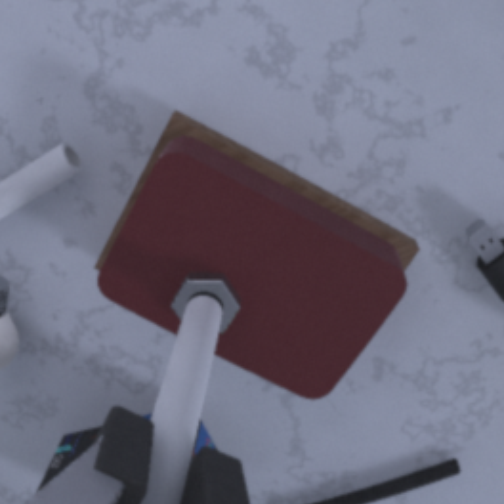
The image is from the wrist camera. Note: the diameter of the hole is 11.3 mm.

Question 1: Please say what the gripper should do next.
It's lined up and straight, so slide it straight in.
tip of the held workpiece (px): [203, 311]
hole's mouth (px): [205, 307]
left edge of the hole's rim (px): [187, 303]
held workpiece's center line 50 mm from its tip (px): [176, 415]
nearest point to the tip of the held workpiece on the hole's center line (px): [204, 311]
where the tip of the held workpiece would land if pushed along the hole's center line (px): [204, 308]
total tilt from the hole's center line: 0 degrees
